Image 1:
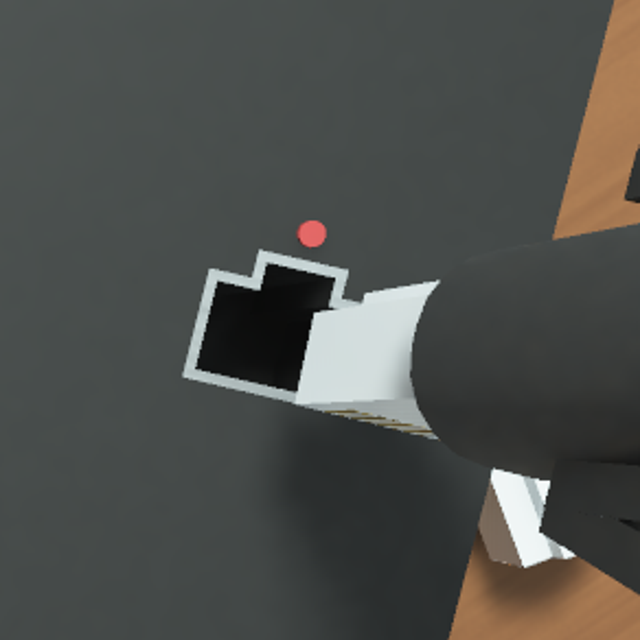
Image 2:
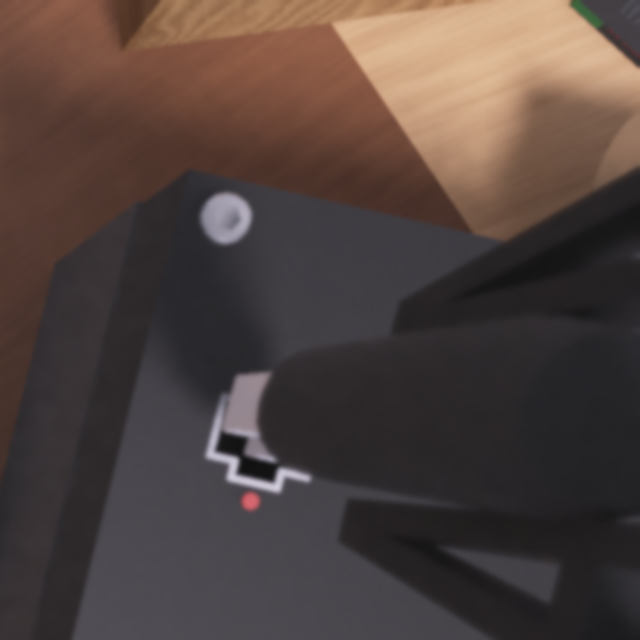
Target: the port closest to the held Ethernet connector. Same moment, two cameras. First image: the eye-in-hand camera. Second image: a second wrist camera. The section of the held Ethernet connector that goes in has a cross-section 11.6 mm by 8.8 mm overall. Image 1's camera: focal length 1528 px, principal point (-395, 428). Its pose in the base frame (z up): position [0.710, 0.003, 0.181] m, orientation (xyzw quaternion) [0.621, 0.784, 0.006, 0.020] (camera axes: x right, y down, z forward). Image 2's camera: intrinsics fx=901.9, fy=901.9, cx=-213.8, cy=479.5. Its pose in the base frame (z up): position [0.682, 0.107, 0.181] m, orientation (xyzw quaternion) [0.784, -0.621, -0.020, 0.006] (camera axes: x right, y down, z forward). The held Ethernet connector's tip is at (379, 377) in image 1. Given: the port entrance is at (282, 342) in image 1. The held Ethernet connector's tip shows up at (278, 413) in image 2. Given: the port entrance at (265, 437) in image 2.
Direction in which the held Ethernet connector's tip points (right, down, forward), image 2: [0.14, -0.08, 0.99]
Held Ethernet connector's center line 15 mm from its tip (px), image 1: (527, 366)
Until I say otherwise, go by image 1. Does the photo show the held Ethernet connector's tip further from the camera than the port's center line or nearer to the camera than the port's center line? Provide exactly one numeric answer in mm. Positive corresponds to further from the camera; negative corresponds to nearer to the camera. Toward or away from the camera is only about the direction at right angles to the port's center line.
3.0
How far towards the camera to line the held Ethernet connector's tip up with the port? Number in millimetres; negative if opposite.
3.0
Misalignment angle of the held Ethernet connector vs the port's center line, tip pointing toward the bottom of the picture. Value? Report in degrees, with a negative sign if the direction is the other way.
2.6
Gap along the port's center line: 8.9 mm
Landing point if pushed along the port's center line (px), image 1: (322, 377)
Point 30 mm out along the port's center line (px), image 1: (505, 331)
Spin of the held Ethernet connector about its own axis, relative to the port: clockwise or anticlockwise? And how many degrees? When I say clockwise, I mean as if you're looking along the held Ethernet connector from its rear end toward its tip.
0.0 degrees
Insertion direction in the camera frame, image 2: [0.02, -0.04, 1.00]
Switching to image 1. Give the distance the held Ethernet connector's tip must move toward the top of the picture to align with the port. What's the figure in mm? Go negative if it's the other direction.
2.7
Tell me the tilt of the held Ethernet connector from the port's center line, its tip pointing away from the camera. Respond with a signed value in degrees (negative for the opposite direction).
-6.8
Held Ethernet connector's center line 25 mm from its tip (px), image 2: (386, 416)
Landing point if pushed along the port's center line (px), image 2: (242, 416)
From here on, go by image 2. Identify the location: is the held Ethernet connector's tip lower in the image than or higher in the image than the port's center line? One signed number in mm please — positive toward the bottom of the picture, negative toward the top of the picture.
-2.8
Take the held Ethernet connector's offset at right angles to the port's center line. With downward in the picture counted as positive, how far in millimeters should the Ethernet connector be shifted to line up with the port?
+2.8 mm
